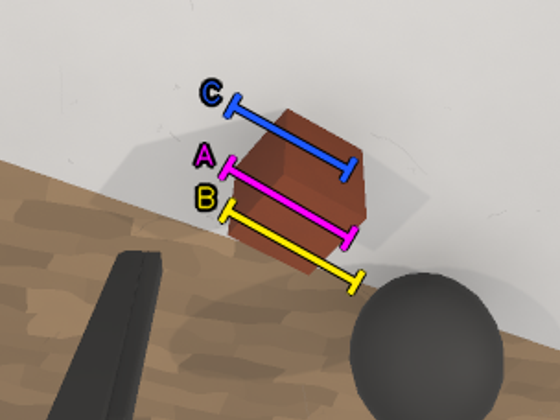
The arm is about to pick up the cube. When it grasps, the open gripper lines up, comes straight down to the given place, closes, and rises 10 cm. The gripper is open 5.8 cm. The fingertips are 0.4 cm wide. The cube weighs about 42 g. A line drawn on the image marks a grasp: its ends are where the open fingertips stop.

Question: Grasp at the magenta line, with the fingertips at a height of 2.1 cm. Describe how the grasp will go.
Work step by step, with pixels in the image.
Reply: Open fingertips: (227, 167) and (349, 238)
Way in: clear.
The fingers overlap it by 1.5 cm from their tips.
Width at the pads: 3.5 cm
Once gripped, the pads press on it head-on.
Weight: about 42 g
Center of mass: (297, 190), 0.5 cm horizontally from the middle of where it's gripped
The pads can hold that.
Answer: It's held firmly, and lifts cleanly.
